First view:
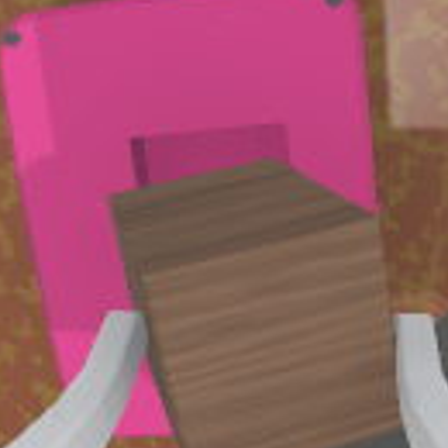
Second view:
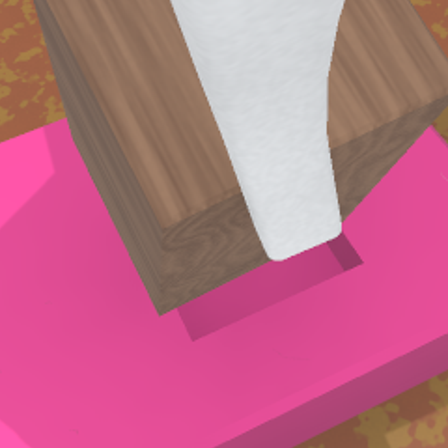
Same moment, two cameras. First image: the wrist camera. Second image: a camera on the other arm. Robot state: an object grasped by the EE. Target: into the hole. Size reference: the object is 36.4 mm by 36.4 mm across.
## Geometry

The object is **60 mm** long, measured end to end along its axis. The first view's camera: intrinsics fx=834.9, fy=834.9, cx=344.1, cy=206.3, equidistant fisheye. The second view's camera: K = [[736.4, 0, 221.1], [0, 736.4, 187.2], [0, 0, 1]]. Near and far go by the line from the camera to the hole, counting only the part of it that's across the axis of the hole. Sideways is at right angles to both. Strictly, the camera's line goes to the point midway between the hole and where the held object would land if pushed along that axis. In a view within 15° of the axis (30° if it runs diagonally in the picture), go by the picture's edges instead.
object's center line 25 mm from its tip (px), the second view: (215, 132)
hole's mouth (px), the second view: (239, 229)
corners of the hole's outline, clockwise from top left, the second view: (125, 199), (278, 135), (363, 263), (192, 341)
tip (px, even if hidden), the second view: (204, 184)
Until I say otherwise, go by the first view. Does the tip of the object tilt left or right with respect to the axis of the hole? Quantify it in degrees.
left, 16.3°
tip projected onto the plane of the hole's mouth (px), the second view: (214, 239)
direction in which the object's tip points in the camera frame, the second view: [-0.09, 0.31, 0.95]
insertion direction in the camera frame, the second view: [0.09, 0.58, 0.81]
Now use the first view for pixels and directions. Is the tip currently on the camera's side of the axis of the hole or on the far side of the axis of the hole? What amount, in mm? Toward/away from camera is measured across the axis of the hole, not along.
far side, 5 mm
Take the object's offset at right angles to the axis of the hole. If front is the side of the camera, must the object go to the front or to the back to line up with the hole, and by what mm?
To the front, 5 mm.
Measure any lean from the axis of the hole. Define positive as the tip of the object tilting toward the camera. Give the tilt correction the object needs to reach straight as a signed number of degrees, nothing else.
12.0
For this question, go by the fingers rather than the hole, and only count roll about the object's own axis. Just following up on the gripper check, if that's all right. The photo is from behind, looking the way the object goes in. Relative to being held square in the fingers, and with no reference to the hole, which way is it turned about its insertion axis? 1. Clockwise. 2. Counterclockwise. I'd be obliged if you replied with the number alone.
2
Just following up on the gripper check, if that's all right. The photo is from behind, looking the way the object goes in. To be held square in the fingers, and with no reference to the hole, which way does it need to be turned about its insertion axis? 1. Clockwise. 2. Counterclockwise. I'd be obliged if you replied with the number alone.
1
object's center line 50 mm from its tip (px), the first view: (268, 338)
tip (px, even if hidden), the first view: (206, 256)
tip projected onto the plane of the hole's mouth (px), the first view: (218, 228)
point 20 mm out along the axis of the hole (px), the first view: (203, 233)
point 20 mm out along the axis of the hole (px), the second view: (231, 171)
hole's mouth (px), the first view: (216, 206)
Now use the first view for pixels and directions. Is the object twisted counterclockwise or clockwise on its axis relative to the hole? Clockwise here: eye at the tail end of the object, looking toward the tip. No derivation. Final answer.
counterclockwise
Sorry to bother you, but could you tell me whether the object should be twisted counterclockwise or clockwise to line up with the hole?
Clockwise
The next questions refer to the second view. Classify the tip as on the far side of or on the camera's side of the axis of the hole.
camera's side
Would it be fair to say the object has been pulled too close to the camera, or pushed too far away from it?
pulled
